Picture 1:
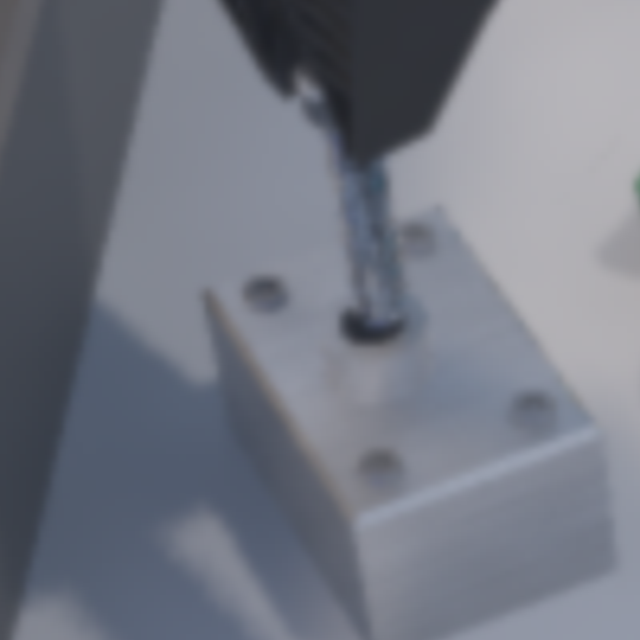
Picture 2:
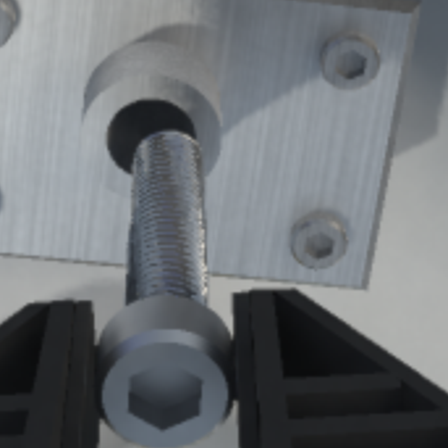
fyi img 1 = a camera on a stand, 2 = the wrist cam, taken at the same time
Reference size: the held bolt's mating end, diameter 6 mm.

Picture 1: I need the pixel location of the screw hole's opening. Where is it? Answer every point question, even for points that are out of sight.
[372, 322]
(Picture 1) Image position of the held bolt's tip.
[381, 306]
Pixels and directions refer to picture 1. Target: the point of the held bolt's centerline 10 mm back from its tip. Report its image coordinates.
[369, 237]
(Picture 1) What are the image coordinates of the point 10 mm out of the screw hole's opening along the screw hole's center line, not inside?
[361, 252]
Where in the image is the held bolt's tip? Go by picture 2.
[168, 161]
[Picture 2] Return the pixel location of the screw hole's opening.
[151, 139]
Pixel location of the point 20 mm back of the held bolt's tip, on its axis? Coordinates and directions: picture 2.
[166, 289]
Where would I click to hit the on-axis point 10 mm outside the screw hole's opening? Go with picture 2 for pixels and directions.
[149, 198]
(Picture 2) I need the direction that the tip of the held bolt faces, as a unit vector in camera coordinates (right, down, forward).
[-0.06, -0.36, 0.93]
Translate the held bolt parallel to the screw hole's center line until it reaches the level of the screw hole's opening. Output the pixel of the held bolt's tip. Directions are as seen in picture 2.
[168, 160]
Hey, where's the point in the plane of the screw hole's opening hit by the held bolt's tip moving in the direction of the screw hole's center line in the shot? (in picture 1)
[381, 307]
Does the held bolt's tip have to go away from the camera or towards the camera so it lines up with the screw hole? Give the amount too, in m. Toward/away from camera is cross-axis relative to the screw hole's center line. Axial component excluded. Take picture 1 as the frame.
0.0021 m towards
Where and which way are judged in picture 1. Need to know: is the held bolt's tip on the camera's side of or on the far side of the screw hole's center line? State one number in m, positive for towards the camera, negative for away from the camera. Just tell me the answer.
-0.0021
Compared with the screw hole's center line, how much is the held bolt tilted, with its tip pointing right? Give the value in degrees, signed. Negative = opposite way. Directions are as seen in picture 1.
0
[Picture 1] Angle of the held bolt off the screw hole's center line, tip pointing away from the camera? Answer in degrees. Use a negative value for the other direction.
0
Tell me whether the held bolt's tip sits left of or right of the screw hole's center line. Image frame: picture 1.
right
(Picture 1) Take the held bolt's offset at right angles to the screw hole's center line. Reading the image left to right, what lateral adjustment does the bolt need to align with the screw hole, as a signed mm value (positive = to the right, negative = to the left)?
-1.2 mm
